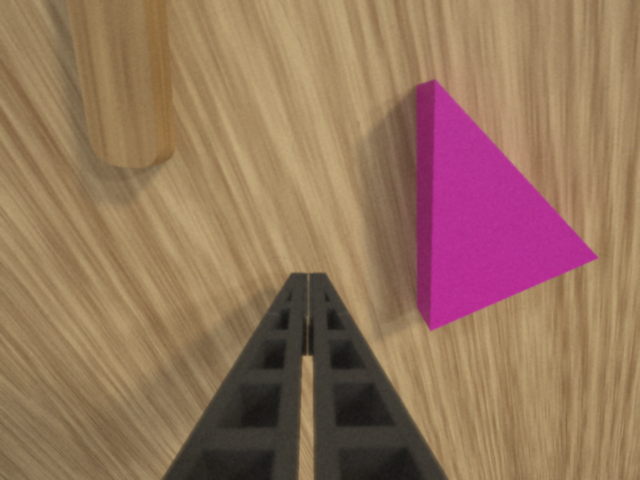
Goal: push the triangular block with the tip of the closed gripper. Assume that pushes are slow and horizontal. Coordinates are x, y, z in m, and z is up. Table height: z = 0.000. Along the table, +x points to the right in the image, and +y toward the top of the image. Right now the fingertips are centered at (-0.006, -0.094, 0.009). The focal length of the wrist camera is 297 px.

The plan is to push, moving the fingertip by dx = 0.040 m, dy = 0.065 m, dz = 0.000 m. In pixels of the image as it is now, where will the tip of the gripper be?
(449, 82)

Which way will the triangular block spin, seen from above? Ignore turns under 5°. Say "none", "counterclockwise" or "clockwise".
clockwise
